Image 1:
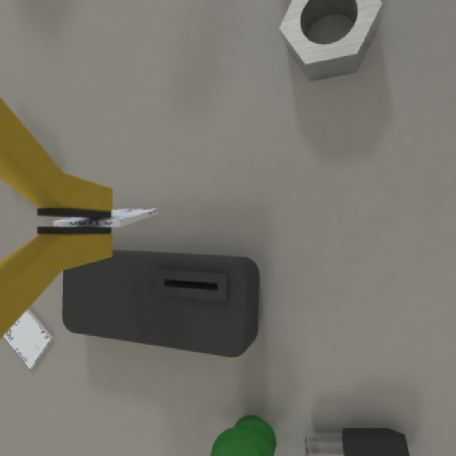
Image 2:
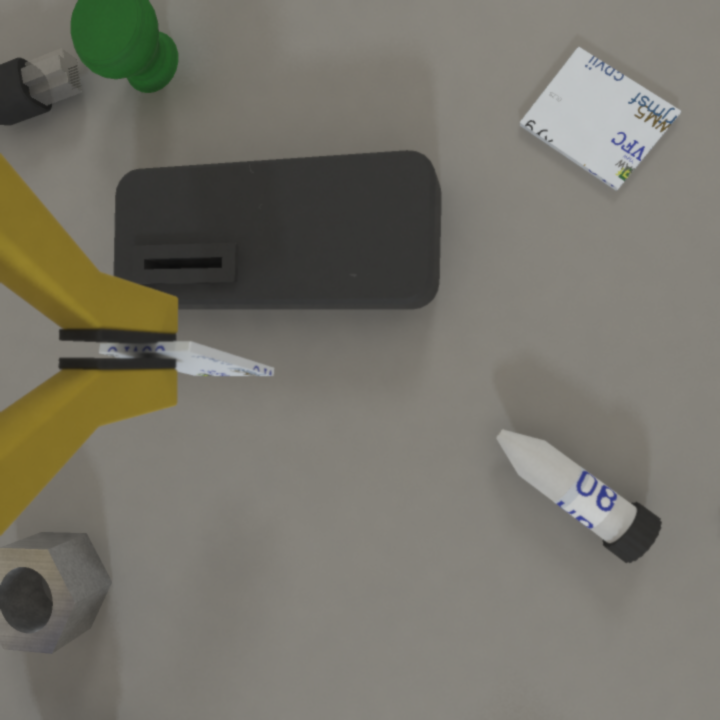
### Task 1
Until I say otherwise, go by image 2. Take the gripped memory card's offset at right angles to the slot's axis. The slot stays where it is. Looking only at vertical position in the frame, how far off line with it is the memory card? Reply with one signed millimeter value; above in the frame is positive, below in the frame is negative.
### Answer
-26.9 mm
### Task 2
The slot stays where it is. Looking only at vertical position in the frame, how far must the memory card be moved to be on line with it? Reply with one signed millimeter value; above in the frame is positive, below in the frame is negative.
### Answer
+26.9 mm
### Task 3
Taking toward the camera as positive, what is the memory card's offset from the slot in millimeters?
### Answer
26.3 mm
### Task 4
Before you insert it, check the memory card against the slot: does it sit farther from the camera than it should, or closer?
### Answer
Closer
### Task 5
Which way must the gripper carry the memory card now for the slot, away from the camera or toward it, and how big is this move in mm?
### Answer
Away from the camera, 26.3 mm.
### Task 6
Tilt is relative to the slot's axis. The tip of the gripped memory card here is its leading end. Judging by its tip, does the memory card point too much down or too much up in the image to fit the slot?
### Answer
down
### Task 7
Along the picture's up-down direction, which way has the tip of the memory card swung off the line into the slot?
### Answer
Downward
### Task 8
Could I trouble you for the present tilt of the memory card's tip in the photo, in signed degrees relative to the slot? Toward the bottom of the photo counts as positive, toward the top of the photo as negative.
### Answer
+8.8°
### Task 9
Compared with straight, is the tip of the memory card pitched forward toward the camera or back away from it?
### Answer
The tip is pitched forward toward the camera.
